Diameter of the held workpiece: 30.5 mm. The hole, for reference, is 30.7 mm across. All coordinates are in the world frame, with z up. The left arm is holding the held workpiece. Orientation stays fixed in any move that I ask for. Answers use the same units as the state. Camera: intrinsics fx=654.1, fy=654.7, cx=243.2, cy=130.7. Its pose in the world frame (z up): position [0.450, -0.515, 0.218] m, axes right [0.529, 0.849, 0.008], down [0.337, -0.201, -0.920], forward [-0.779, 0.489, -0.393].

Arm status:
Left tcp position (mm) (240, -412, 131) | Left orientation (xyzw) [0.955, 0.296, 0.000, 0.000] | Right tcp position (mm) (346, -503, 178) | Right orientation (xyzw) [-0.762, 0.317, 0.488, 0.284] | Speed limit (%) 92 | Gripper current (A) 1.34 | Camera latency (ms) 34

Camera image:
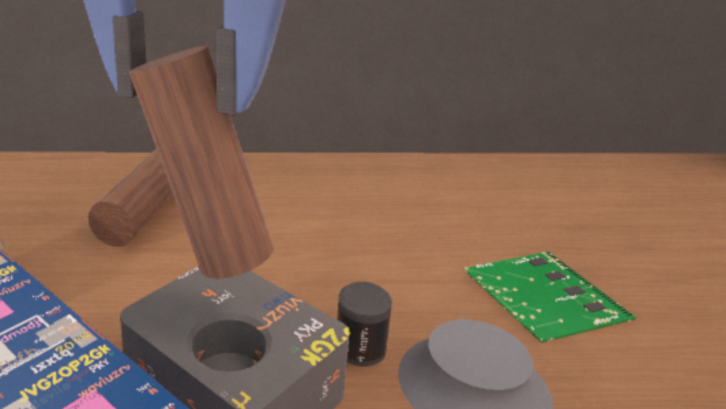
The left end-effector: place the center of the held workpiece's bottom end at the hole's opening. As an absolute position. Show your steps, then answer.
Now at (240, -412, 131)
Move by (5, -7, -34)
x: 240 + 5 = 245
y: -412 - 7 = -419
z: 131 - 34 = 97
So: (245, -419, 97)
